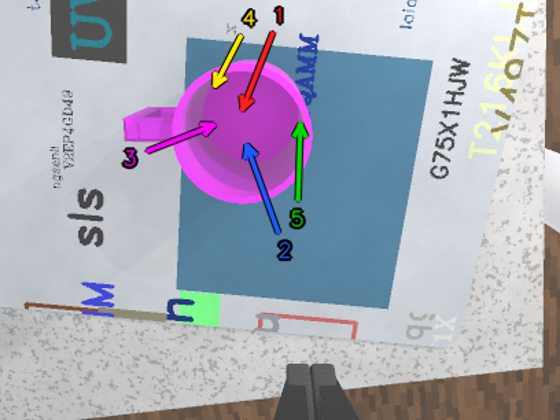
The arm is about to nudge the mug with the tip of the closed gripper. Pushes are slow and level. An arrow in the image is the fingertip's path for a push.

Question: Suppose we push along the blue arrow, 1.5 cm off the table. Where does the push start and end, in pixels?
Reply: From (278, 232) to (246, 145)

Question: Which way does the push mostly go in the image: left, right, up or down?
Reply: up

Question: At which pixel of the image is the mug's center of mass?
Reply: (236, 122)

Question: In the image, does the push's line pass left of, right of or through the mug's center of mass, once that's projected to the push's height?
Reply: Through it

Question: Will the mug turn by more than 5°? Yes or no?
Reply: No
